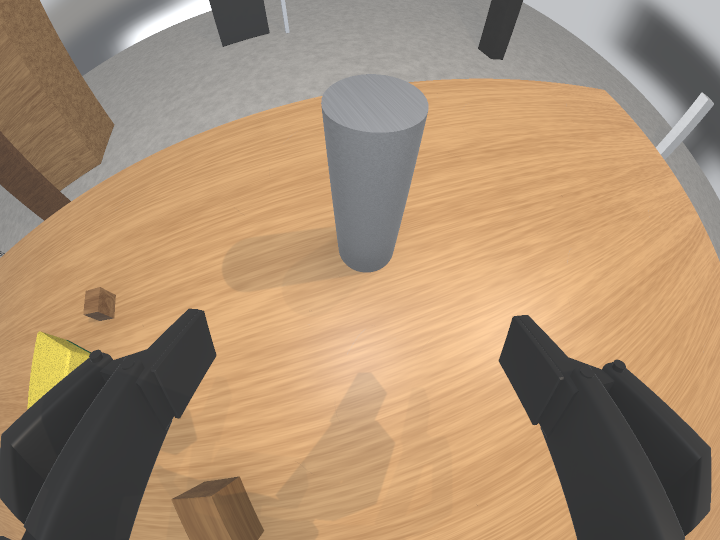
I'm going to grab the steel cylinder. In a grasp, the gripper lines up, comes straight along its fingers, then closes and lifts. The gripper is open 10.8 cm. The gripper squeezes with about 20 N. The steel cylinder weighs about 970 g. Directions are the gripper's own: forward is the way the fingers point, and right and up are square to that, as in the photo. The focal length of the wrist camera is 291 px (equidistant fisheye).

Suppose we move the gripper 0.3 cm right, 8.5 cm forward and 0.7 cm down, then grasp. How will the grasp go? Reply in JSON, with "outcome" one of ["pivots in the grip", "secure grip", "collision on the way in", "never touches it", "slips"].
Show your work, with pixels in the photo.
Open fingertips: (278, 264) and (450, 267)
Their height above the table: 1.2 cm
Way in: clear.
The fingers overlap it by 0.9 cm from their tips.
They meet a corner or a slope.
That's too steep for friction to hold.
Answer: {"outcome": "slips"}

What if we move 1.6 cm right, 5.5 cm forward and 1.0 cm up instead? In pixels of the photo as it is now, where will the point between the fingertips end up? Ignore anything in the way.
(391, 258)

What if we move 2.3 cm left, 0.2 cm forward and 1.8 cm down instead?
(296, 372)

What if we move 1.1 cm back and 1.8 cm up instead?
(358, 313)

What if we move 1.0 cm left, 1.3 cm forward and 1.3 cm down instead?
(331, 348)

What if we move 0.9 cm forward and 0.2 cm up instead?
(358, 323)

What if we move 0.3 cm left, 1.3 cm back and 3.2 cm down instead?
(347, 429)

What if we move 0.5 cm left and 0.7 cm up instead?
(341, 324)
